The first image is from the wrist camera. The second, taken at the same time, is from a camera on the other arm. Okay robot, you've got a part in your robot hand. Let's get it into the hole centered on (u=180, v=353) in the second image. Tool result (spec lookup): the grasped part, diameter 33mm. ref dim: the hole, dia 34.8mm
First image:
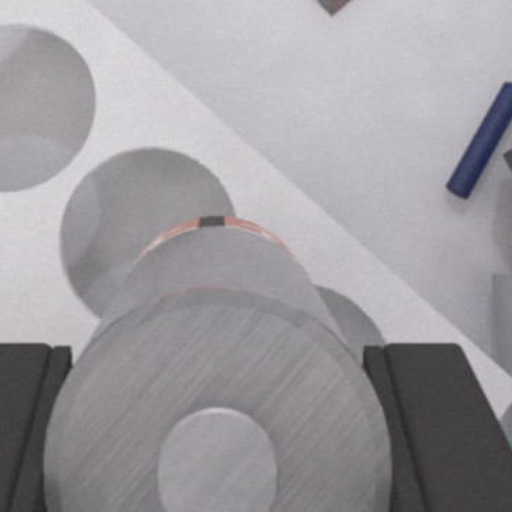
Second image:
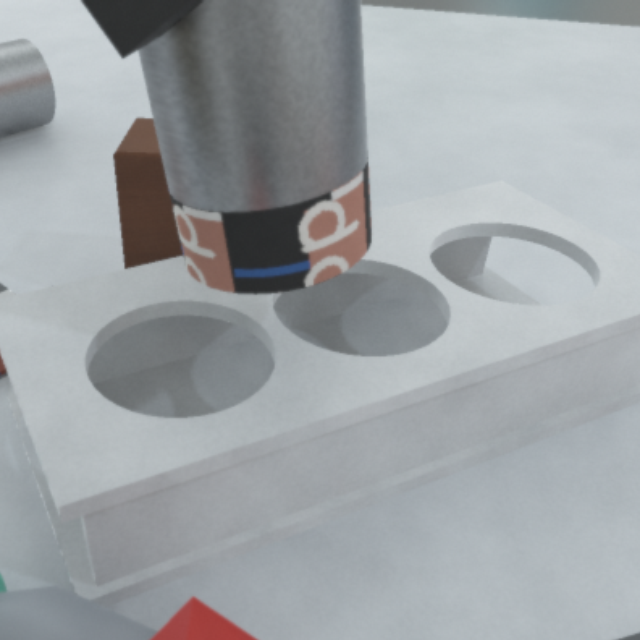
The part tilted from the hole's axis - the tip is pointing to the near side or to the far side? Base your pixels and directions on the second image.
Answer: Near side
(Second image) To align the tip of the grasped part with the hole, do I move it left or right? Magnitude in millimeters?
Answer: Left, 17.2 mm
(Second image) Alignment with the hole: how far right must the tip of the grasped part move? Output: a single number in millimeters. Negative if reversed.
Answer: -17.2
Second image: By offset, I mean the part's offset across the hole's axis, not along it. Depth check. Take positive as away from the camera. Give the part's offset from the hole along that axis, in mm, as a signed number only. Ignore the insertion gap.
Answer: +9.2
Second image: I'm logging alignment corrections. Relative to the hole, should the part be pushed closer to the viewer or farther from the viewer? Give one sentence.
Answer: It should be pushed closer to the viewer.
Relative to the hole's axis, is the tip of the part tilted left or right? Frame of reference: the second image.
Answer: Right
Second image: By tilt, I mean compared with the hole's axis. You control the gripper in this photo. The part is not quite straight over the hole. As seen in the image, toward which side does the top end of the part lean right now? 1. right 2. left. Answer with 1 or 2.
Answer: 2
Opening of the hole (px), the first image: (302, 384)
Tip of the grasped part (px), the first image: (217, 316)
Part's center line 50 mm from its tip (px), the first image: (217, 426)
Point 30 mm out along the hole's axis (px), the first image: (318, 411)
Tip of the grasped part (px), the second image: (276, 247)
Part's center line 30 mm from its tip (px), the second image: (252, 70)
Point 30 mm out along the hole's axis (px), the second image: (173, 200)
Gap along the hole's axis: 16.6 mm
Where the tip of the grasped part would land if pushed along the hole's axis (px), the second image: (272, 324)
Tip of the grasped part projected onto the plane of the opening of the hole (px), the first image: (219, 311)
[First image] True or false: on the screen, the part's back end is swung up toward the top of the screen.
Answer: False
